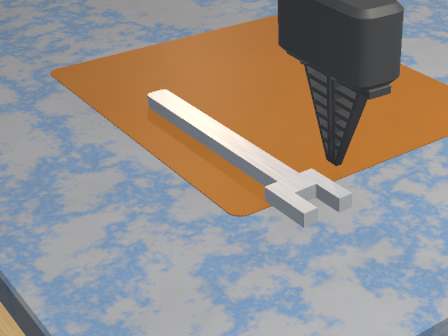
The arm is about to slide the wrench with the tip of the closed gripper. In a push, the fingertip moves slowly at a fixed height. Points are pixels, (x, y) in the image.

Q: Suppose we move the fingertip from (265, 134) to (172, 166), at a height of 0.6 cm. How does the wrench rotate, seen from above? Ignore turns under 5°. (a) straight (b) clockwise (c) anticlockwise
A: c
